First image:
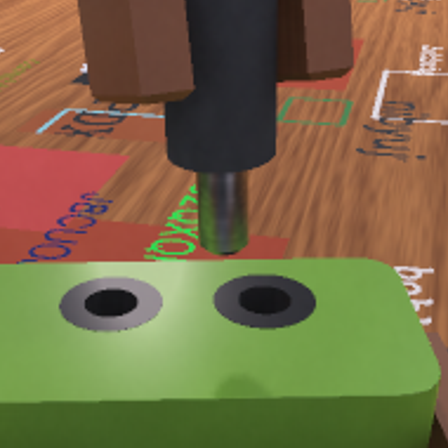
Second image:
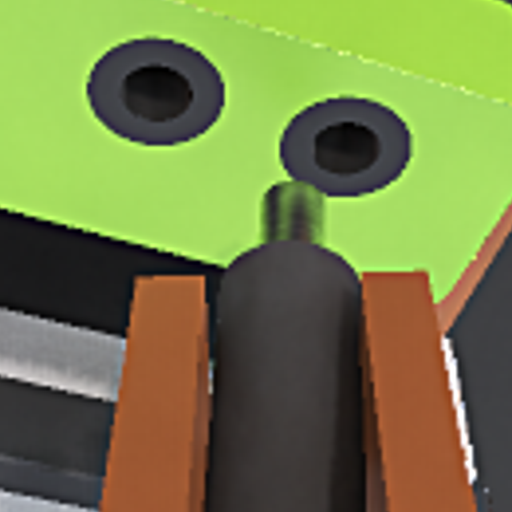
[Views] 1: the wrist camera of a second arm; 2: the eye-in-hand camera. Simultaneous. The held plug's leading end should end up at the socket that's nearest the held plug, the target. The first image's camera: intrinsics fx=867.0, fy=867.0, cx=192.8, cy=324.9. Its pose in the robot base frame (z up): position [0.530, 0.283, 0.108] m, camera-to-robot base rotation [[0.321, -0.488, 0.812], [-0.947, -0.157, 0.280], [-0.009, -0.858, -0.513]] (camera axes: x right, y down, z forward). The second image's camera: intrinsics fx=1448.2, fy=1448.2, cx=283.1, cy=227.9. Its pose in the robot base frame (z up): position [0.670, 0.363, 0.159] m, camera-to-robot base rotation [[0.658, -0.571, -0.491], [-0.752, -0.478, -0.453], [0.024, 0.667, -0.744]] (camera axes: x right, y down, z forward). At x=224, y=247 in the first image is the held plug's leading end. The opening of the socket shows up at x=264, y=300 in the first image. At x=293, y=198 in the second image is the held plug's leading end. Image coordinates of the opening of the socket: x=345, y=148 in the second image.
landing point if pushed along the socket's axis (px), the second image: x=292, y=141
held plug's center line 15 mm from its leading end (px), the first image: x=220, y=113
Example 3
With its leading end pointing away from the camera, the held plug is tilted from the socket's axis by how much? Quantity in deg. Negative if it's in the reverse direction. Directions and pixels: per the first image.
0
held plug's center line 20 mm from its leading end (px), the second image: x=288, y=378
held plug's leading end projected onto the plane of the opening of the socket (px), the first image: x=223, y=305
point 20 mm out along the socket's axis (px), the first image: x=272, y=133
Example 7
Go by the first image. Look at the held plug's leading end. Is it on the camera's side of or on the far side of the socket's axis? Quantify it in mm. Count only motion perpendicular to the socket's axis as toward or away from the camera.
1 mm to the camera's side
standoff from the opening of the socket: 7 mm
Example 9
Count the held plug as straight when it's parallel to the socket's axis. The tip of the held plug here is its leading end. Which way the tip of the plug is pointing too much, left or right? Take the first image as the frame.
It points too much to the right.
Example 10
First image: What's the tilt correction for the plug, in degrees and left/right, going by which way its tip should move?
2° left
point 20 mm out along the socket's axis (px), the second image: x=355, y=316
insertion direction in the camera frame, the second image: [-0.01, -0.70, 0.72]
